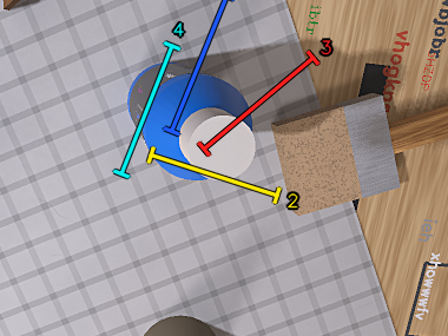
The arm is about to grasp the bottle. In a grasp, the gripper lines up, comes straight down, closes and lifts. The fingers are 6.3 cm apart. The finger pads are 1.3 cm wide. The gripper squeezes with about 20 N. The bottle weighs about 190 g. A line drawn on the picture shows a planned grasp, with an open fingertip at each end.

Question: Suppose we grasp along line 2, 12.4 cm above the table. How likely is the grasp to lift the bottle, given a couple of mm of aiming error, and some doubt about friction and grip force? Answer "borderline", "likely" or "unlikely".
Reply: unlikely
